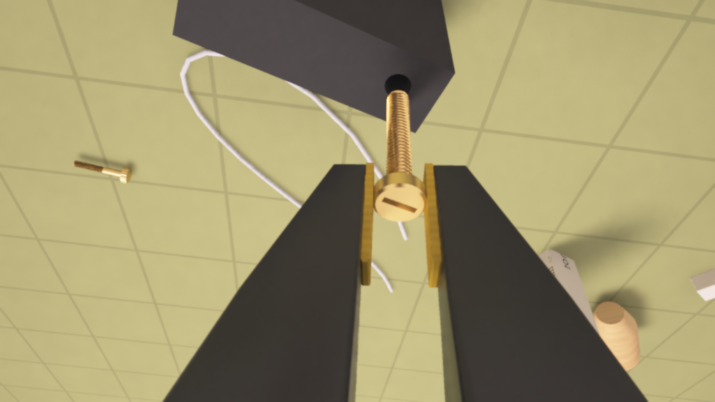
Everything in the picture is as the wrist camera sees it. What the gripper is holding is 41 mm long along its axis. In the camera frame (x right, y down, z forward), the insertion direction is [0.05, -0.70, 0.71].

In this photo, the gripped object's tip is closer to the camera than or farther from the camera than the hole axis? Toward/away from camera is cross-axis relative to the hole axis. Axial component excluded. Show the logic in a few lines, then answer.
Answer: Tip at [398, 99], hole at [397, 86]
Gap along the axis ≈ 0.1 mm
Pushed straight in, it lands at [398, 98]
Its miss has a component of 12.7 px farther from the camera
Scale that way ≈ 3.24 px/mm
Offset = 12.7 / 3.24 = 3.9 mm
Final answer: Farther
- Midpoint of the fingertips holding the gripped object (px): [398, 175]
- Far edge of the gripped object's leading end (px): [398, 108]
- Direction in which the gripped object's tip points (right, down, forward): [0.05, -0.70, 0.71]
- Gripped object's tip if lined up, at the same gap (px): [397, 86]
